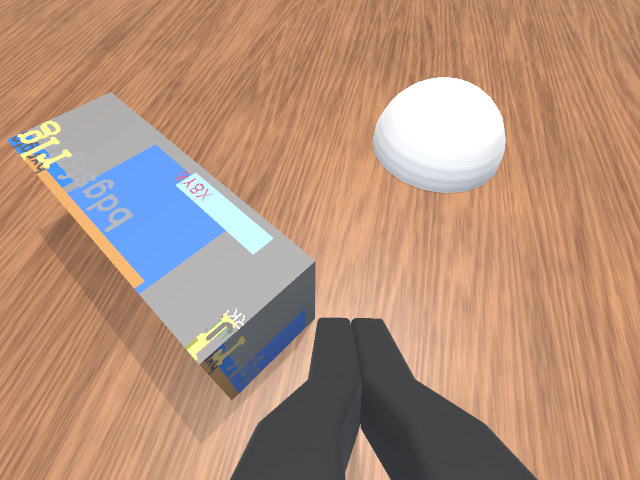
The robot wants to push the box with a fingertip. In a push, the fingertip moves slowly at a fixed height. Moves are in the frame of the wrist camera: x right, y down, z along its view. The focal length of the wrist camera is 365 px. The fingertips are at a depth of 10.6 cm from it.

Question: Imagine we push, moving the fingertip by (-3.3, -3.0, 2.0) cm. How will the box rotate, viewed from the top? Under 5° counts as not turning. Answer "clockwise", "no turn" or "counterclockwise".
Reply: counterclockwise
